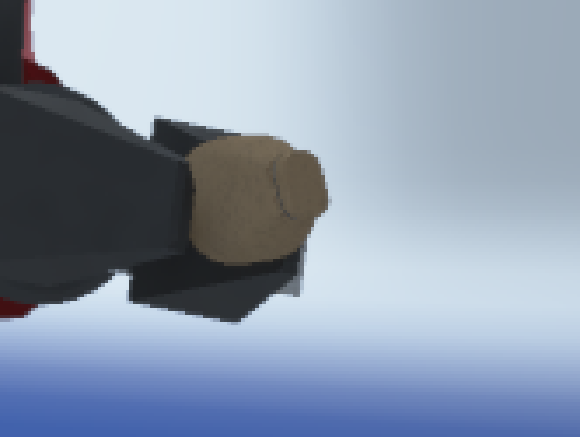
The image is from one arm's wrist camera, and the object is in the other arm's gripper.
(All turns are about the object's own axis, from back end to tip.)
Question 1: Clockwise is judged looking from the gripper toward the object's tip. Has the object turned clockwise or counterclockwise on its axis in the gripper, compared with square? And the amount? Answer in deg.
19.2° clockwise
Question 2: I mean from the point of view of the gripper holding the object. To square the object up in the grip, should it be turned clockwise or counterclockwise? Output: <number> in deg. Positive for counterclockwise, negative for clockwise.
19.2
